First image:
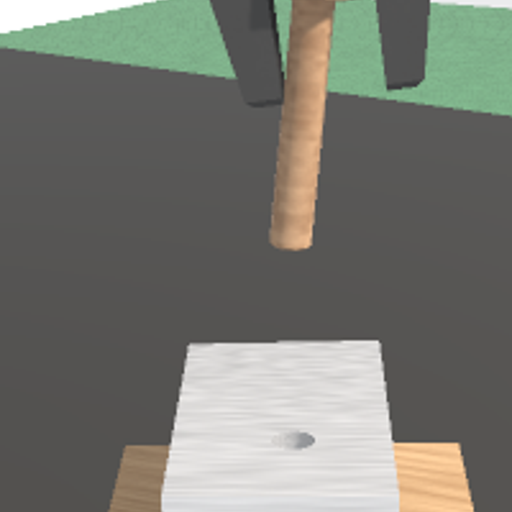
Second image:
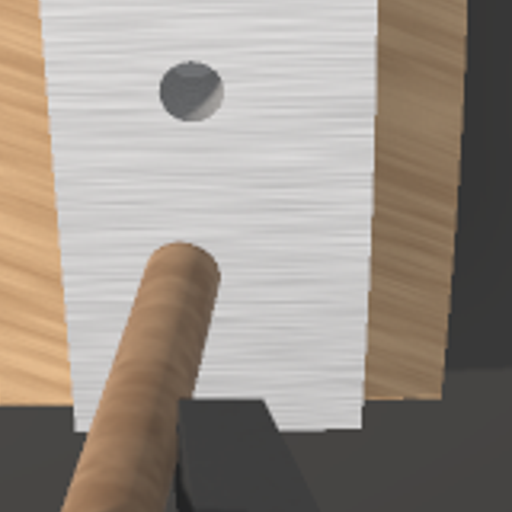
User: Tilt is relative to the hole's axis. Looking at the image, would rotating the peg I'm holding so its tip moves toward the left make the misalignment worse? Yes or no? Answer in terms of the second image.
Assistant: No
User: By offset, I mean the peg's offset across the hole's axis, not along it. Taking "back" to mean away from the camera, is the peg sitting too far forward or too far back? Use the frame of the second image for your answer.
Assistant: too far back
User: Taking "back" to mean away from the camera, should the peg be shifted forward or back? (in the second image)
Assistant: forward
